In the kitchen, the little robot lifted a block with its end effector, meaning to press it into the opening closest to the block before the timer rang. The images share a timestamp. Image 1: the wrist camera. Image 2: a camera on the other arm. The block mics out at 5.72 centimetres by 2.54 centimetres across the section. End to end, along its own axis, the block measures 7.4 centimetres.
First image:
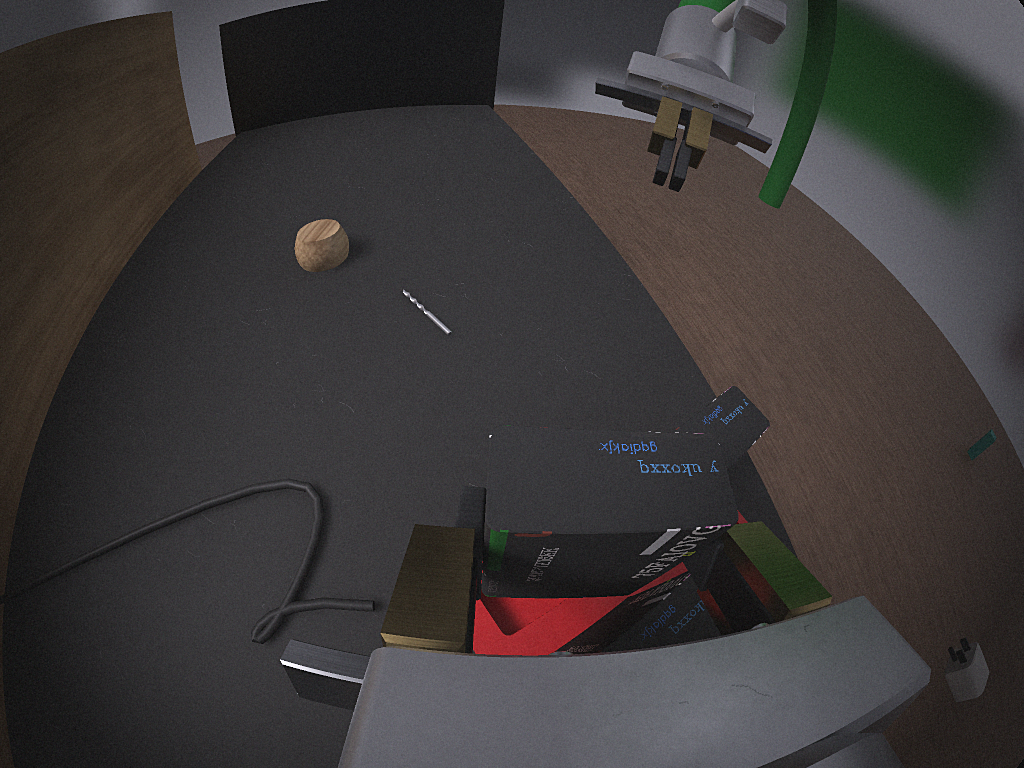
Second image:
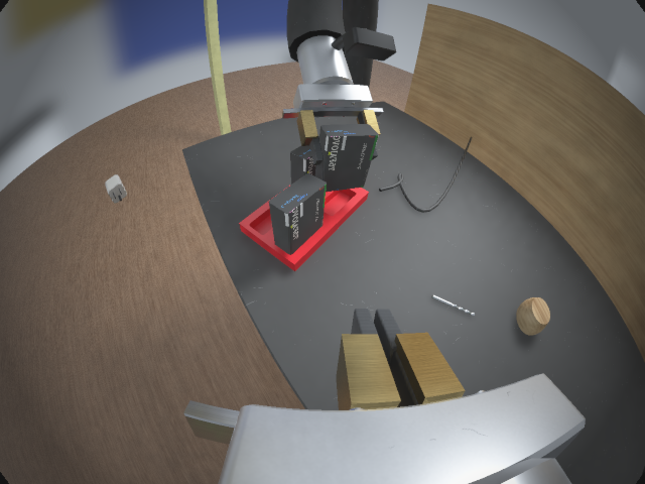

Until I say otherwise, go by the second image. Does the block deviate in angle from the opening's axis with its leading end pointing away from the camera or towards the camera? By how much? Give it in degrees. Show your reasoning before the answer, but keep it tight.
If it were straight, the block would be seen about 52° from end-on
It's seen about 51° from end-on
Its tail end leans 52 - 51 = 1° towards the camera, so its leading end points away from the camera
Final answer: away, 1 degree
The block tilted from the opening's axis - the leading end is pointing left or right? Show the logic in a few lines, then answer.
Leading end at (339, 183)
50 mm back along its center line: (346, 148)
If it were straight, that would be at (344, 147)
The difference has a component of 2.3 px right
At about 0.93 px/mm, that's 2.3 / 0.93 = 2.5 mm
Its tail end leans asin(2.5 / 50) = 3° that way, so its leading end points left
Final answer: left
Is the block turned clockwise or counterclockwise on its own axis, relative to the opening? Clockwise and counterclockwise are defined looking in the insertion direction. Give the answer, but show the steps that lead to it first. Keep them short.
Across its leading end, its midline runs from (316, 185) to (360, 180)
Matched to the opening, that would run from (325, 194) to (351, 173)
So it's rolled about 35° clockwise
Final answer: clockwise
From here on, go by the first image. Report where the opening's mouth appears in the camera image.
(545, 579)
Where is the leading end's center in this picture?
(559, 566)
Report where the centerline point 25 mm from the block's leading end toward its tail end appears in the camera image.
(573, 546)
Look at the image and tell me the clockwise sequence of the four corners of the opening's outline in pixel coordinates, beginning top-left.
(473, 588), (579, 523), (612, 566), (506, 638)
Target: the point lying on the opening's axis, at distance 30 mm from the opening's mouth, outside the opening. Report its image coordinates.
(560, 564)
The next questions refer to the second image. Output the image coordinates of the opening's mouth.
(337, 199)
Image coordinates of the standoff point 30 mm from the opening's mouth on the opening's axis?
(339, 181)
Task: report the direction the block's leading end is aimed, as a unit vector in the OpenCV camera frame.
[-0.10, 0.59, 0.80]
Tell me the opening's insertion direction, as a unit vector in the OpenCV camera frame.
[-0.06, 0.61, 0.79]
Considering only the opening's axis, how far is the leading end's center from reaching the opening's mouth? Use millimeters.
27.6 mm
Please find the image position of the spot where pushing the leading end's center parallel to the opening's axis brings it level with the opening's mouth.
(337, 199)
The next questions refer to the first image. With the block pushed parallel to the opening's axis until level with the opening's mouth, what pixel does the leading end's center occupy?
(545, 579)
